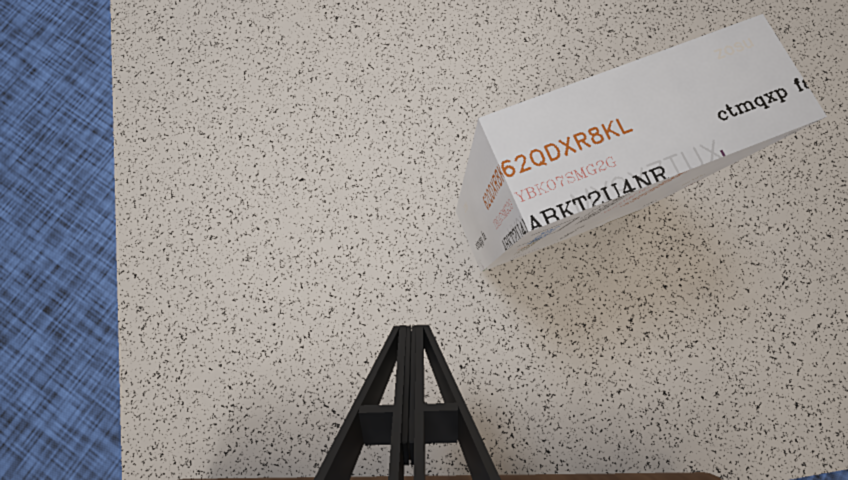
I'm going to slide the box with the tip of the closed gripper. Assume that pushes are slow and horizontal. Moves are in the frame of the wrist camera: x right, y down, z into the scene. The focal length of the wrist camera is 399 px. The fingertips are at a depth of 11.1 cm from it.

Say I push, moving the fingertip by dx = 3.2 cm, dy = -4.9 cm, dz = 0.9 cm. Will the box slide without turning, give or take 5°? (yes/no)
no

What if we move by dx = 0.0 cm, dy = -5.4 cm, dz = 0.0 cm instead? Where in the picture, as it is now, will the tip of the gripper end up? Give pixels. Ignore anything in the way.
[412, 140]

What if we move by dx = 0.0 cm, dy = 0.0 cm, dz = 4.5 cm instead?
[415, 308]

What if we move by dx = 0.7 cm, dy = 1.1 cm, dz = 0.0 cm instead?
[437, 375]

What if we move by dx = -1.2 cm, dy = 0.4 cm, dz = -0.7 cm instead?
[366, 357]

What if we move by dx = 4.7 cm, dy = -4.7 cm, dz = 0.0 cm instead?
[581, 167]

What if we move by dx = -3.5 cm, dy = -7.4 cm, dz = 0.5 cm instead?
[290, 76]

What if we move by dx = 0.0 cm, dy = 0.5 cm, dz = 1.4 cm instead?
[413, 340]
